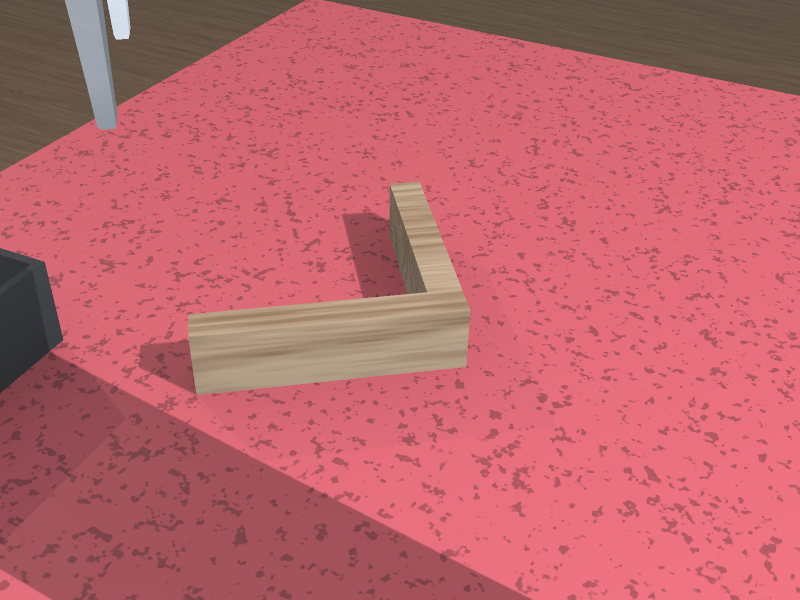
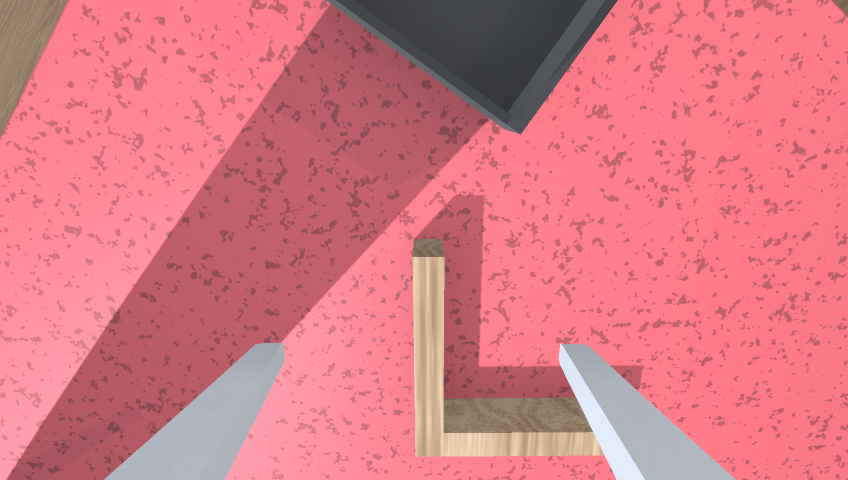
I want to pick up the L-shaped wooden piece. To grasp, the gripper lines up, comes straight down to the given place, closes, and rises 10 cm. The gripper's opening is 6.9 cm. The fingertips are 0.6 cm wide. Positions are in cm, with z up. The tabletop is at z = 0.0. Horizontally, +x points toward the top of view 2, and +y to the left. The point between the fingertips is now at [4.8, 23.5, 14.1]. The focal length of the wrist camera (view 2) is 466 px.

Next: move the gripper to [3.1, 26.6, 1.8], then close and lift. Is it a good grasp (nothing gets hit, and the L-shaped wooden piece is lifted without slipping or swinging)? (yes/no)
no

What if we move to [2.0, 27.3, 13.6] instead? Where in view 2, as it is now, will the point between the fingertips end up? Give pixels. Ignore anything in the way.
[287, 431]

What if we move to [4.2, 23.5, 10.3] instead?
[422, 308]
